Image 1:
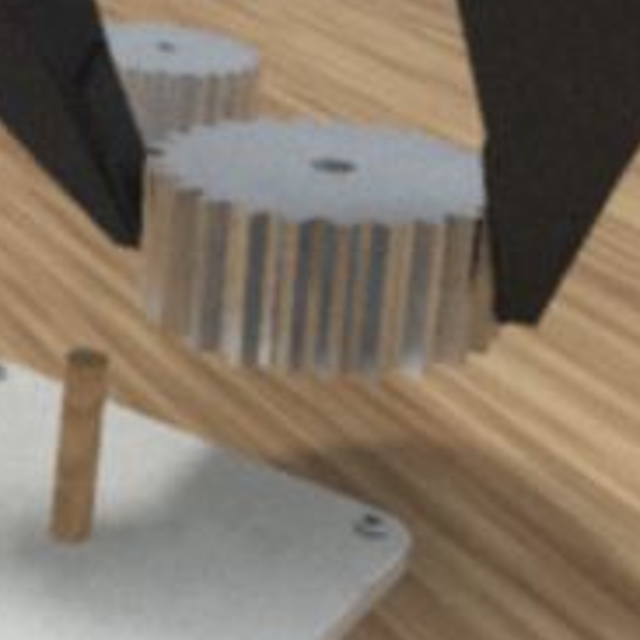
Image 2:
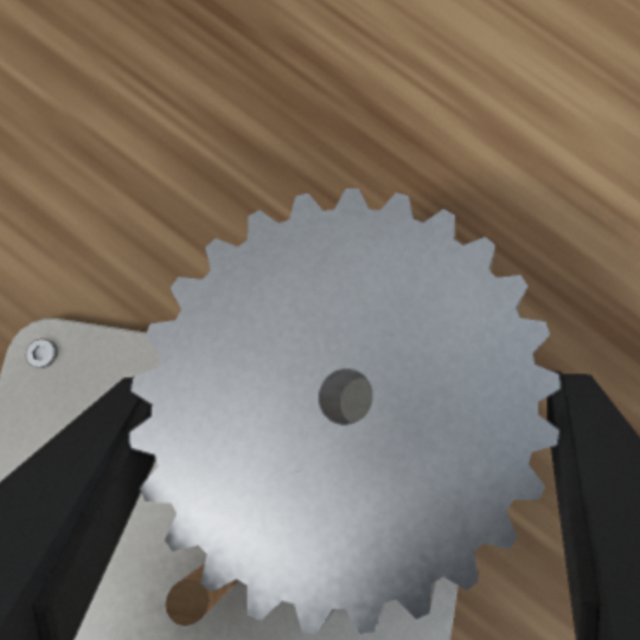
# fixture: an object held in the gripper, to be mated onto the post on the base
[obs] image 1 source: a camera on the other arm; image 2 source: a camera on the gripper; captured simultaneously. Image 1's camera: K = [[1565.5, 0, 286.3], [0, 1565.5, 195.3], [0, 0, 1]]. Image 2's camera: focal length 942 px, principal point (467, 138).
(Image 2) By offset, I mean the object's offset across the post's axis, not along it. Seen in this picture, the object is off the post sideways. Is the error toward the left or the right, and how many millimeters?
Toward the right, 21 mm
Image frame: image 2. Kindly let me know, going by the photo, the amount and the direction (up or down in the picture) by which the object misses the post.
Up, 23 mm
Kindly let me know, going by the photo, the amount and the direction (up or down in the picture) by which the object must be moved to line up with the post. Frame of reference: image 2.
Down, 23 mm
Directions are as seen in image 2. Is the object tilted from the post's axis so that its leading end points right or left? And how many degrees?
Right, 4°
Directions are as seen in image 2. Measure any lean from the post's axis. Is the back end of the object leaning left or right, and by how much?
Left, 4°
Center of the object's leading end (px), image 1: (321, 306)
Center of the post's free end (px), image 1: (87, 358)
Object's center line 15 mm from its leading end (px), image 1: (330, 193)
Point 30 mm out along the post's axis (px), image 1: (112, 115)
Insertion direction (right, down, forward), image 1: [-0.13, 0.93, 0.33]
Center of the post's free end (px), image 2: (187, 602)
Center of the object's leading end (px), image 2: (363, 401)
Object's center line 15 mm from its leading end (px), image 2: (349, 397)
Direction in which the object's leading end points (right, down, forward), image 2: [0.00, 0.30, 0.95]
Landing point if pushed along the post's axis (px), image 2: (364, 402)
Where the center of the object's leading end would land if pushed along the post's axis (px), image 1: (316, 334)
